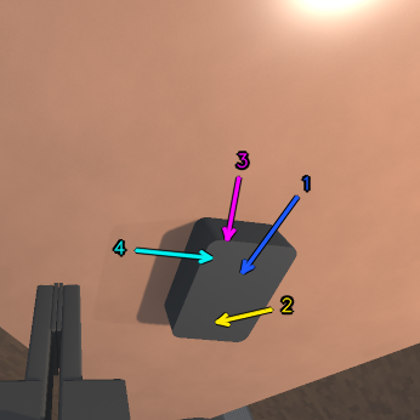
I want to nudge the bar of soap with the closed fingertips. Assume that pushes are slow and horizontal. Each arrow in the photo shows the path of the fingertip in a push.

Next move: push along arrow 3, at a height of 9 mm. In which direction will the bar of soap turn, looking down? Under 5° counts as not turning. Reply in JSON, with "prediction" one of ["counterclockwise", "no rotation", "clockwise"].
{"prediction": "no rotation"}

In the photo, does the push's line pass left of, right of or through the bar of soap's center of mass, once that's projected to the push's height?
Through it

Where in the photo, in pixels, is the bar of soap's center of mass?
[222, 283]

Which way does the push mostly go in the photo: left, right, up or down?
down

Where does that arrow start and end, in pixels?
From [238, 178] to [227, 238]
